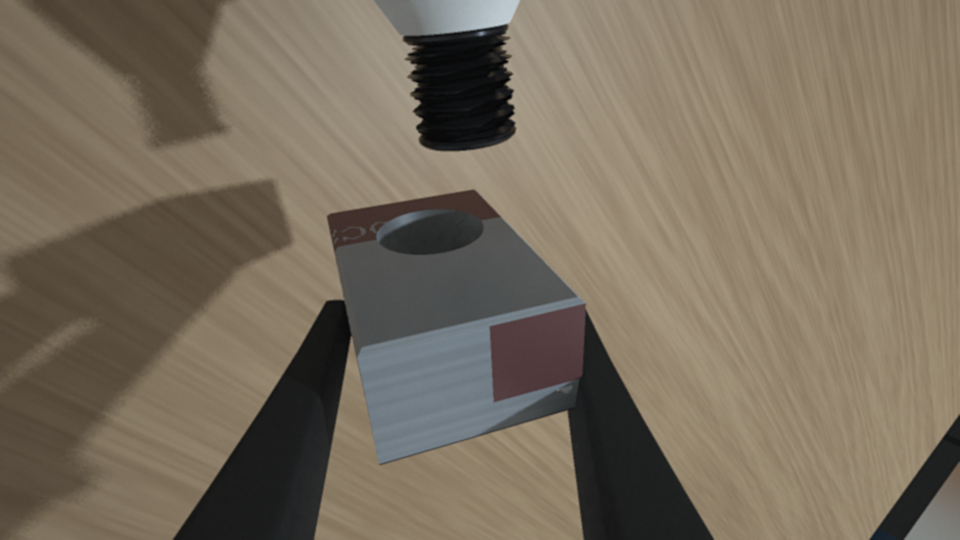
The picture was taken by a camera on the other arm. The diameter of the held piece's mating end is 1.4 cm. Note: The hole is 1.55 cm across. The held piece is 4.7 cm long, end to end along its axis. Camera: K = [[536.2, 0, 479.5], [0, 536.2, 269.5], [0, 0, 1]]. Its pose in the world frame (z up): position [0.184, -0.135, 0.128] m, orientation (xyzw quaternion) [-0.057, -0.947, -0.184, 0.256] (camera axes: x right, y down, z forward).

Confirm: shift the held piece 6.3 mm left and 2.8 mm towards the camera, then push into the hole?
Not yet. Swing the held piece's rear end 3° right, pivoting on its leading end. Then make that move, and push it straight in.
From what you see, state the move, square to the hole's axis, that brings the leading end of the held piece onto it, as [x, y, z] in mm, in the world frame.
[6.9, 0.6, -0.3]
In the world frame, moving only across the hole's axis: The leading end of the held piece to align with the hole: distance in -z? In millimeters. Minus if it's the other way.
0.3
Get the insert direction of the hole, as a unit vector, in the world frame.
[-0.09, 0.99, -0.08]
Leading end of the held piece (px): (467, 138)
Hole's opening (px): (430, 230)
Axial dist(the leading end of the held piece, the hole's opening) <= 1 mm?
No
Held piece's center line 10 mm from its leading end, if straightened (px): (462, 61)
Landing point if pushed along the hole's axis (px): (472, 219)
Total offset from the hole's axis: 6.9 mm
